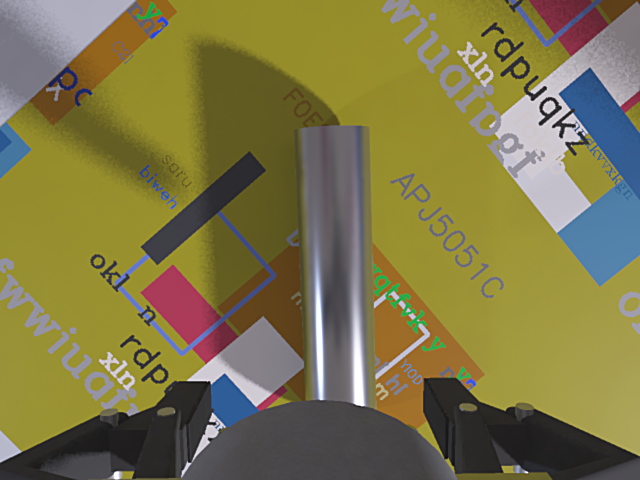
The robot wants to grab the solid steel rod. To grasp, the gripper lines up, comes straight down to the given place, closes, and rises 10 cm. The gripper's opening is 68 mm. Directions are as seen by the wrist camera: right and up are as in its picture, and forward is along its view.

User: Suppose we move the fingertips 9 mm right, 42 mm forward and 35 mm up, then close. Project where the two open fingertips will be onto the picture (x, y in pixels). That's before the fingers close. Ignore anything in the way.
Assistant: [255, 279] and [423, 277]

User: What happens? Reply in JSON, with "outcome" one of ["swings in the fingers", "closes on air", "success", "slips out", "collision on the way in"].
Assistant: {"outcome": "success"}

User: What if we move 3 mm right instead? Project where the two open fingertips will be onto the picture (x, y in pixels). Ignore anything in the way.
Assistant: [220, 397] and [432, 394]

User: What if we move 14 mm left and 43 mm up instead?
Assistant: [166, 262] and [378, 260]

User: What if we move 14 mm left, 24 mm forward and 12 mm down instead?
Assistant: [188, 409] and [372, 407]

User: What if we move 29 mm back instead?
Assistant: [187, 431] and [443, 427]
